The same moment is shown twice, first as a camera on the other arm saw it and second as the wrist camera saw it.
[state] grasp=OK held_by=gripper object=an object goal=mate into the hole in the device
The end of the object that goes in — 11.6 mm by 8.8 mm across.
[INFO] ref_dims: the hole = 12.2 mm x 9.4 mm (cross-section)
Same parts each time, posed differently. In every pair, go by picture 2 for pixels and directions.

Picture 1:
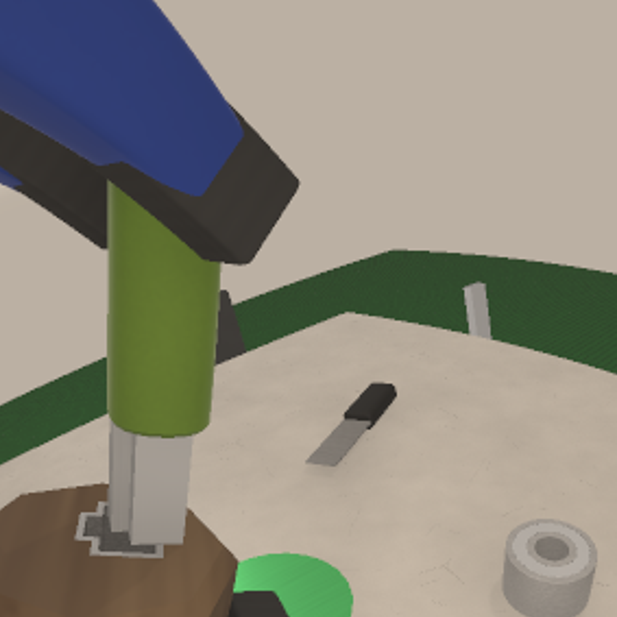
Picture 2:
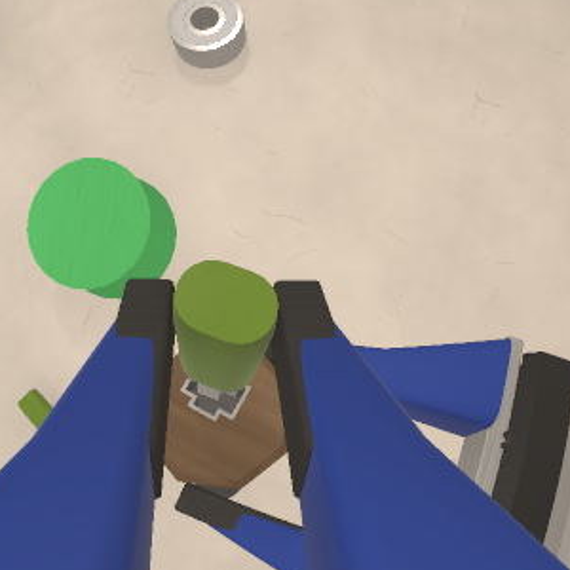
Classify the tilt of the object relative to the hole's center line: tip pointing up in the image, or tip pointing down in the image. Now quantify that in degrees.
0 degrees
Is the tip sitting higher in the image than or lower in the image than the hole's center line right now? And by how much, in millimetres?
3 mm higher
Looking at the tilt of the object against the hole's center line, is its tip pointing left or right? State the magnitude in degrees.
0 degrees
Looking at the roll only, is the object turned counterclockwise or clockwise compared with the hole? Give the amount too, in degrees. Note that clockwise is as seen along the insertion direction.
8 degrees counterclockwise
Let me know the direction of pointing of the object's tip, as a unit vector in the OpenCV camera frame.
[-0.01, 0.48, 0.88]
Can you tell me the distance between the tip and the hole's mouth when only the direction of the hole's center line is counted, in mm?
0

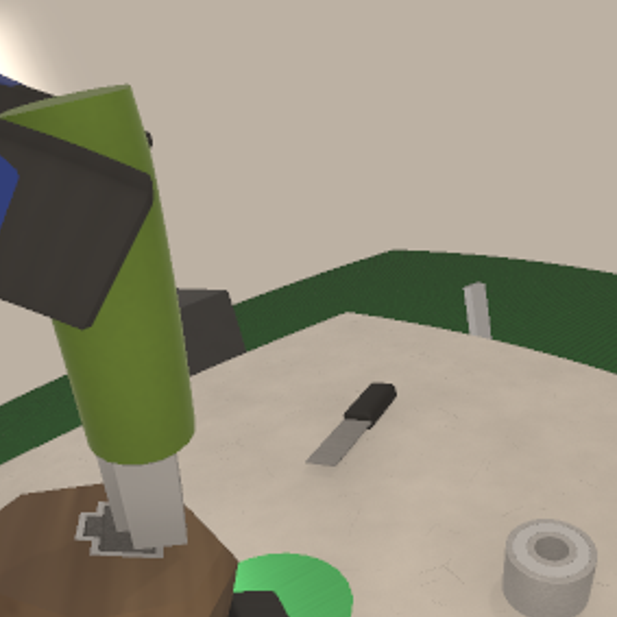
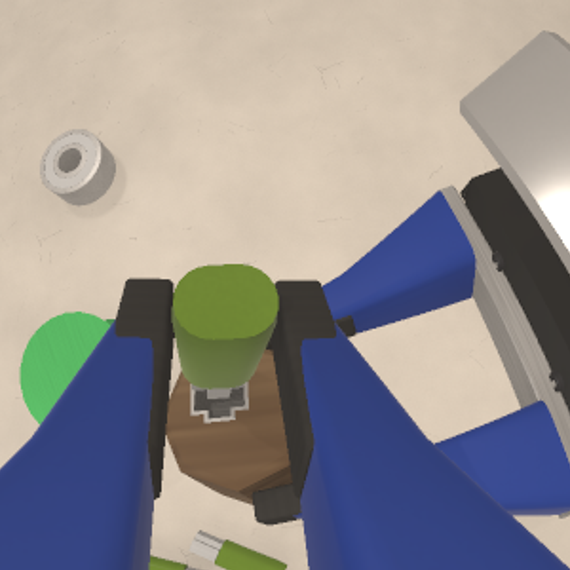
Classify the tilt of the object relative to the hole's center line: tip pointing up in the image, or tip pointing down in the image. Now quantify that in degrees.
11 degrees up
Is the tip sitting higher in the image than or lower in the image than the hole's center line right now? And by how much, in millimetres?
4 mm higher
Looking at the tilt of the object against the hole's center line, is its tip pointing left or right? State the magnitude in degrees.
17 degrees left
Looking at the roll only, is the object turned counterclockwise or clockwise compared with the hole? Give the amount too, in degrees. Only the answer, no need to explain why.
1 degree counterclockwise
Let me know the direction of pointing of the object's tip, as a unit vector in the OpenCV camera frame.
[-0.01, 0.48, 0.88]
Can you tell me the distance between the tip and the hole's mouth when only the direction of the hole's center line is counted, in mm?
2

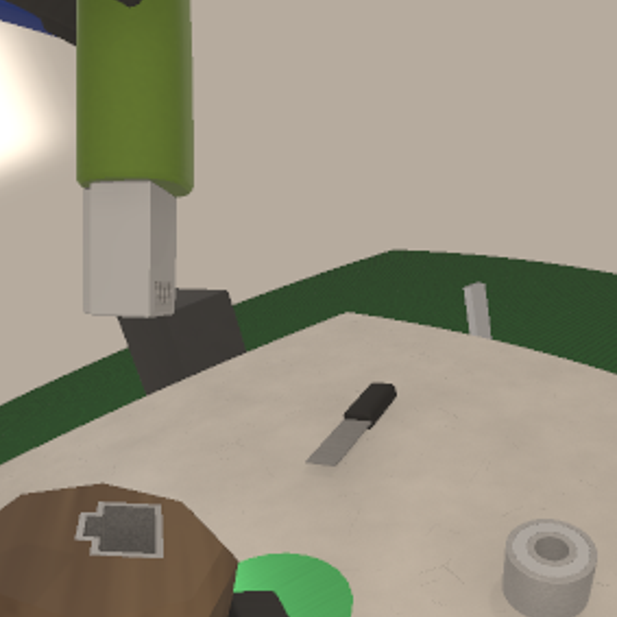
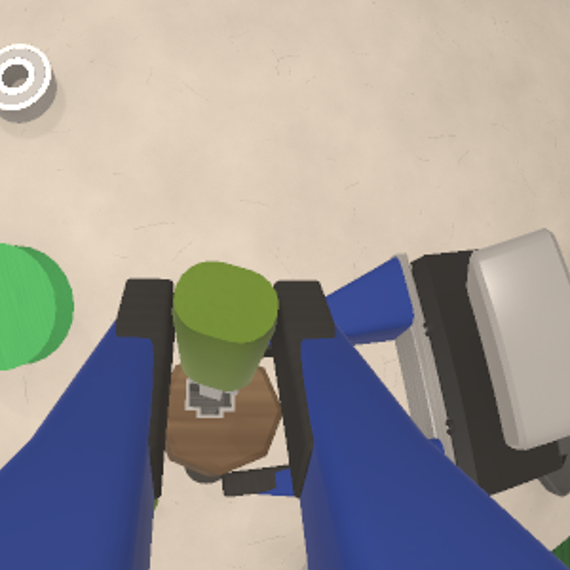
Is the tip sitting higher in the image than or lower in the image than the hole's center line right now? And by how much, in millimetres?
0 mm
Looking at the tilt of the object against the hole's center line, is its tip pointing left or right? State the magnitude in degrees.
6 degrees right
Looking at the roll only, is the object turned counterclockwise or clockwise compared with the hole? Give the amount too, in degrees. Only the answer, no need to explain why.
17 degrees clockwise
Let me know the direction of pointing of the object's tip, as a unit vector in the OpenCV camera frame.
[-0.01, 0.48, 0.88]
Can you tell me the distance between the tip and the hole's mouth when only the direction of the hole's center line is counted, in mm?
28
